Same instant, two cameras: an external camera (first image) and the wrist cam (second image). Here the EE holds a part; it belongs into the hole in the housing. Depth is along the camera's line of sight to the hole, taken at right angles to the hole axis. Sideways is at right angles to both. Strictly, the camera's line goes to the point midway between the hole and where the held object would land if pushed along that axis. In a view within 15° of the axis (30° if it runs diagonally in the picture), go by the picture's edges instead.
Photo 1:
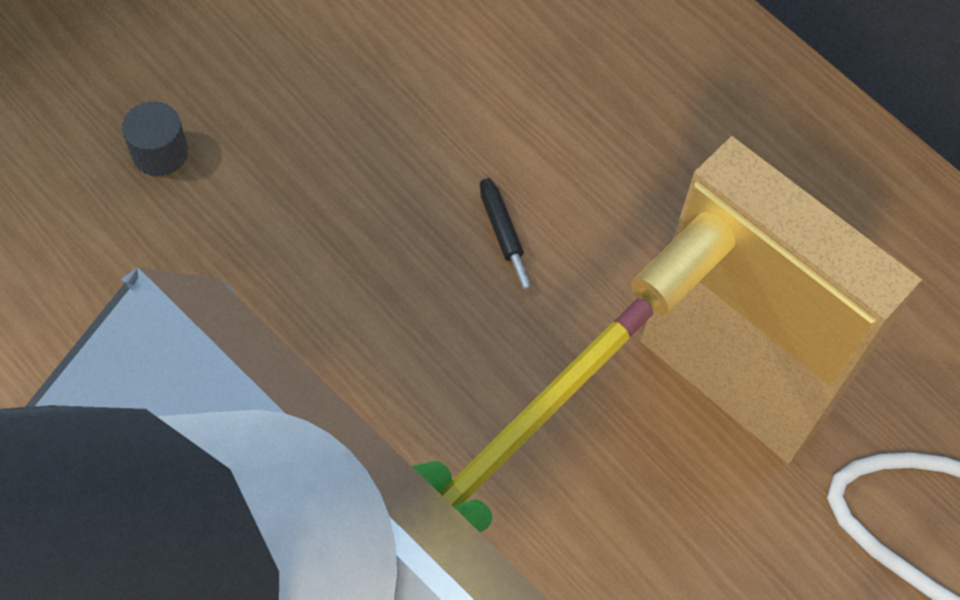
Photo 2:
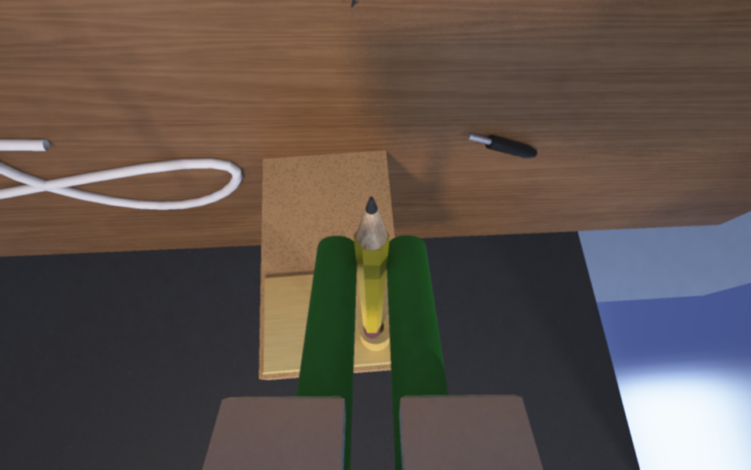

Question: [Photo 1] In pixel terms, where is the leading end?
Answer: [646, 305]

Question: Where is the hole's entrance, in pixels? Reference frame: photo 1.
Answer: [649, 297]

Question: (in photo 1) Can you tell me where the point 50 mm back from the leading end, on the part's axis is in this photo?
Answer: [549, 400]

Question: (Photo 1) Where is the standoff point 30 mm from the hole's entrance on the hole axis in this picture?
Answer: [594, 352]

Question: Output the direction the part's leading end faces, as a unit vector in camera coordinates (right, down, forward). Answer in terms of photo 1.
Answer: [0.69, -0.65, 0.30]

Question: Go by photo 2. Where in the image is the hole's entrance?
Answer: [375, 326]

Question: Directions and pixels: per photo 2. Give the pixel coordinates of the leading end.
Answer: [372, 330]

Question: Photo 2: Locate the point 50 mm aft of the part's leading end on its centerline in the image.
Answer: [372, 305]

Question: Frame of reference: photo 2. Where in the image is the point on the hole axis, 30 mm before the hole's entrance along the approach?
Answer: [375, 316]

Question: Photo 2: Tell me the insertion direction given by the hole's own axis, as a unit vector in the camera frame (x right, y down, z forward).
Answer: [0.00, 0.35, 0.94]

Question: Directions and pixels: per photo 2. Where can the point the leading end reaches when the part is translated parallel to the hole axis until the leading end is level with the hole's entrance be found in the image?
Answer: [372, 331]

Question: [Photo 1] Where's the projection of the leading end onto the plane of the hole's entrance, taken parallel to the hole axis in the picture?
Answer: [654, 297]

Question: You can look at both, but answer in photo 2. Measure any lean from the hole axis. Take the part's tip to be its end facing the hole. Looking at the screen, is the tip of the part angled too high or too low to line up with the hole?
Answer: Too low

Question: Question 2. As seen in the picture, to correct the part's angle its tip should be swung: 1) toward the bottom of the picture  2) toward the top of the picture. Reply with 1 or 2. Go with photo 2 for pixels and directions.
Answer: 2

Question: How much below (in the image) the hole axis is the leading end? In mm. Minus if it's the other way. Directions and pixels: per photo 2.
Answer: 2.6

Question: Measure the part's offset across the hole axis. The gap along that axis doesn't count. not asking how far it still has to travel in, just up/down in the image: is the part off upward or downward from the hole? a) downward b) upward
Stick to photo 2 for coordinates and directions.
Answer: a

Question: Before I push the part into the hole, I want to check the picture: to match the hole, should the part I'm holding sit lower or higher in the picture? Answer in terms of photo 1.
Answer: higher

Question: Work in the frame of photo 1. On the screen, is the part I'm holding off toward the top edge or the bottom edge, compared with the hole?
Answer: bottom

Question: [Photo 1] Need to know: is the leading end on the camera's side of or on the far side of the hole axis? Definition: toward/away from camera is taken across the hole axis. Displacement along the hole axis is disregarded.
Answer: camera's side

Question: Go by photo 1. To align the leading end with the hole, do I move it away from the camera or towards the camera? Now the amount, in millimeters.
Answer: away, 2.8 mm
